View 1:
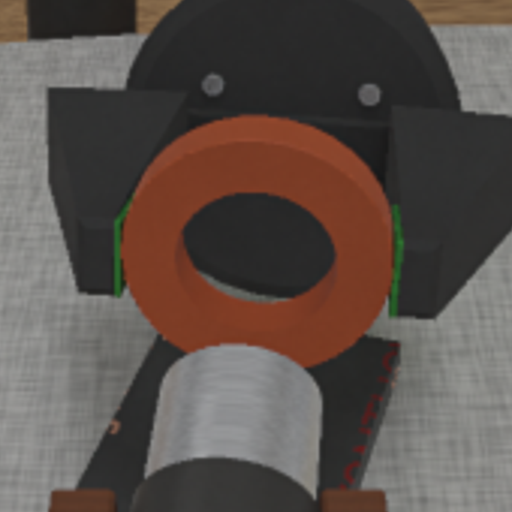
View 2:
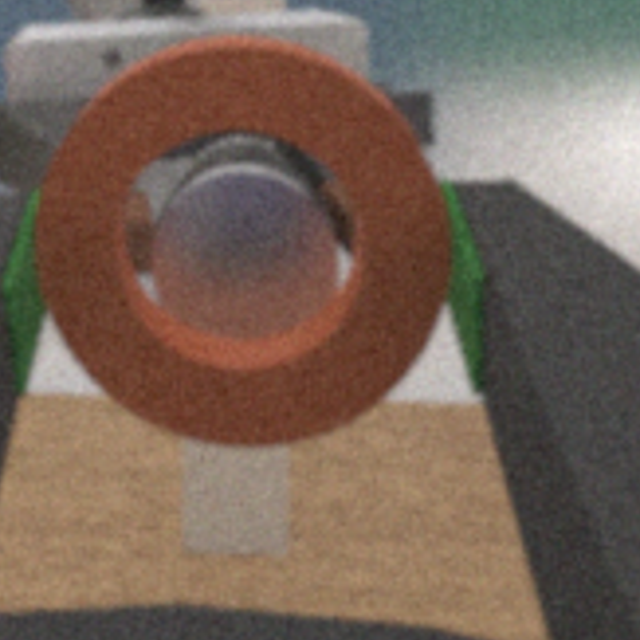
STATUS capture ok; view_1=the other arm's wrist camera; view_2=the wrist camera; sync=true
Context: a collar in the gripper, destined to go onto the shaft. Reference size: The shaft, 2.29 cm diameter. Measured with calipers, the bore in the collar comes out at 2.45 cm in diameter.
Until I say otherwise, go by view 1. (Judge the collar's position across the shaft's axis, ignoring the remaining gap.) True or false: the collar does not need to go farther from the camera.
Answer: False

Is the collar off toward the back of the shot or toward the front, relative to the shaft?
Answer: Toward the front

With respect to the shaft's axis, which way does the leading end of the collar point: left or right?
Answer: left

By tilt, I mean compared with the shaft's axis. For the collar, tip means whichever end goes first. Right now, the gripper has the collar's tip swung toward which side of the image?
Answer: Left

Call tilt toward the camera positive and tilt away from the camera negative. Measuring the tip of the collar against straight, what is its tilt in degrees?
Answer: +10°

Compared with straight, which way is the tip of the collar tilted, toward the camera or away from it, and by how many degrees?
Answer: Toward the camera, 10°

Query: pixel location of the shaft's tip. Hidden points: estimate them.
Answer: [240, 401]

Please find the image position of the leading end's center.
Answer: [255, 264]

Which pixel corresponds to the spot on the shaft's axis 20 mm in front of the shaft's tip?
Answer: [252, 302]

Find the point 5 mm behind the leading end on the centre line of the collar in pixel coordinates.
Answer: [258, 247]

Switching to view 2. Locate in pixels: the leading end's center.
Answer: [238, 227]

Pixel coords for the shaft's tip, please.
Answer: [244, 265]

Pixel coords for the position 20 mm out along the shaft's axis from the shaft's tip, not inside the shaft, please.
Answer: [244, 289]

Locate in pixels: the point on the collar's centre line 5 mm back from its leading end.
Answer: [238, 241]

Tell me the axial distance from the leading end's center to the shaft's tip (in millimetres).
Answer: 21

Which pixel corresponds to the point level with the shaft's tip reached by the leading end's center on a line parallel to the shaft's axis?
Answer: [238, 210]

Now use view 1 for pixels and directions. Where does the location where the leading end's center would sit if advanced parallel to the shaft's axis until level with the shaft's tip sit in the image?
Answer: [243, 369]

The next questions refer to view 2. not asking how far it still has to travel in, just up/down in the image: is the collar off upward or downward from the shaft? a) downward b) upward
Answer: b

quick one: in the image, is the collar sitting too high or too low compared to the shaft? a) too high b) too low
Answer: a
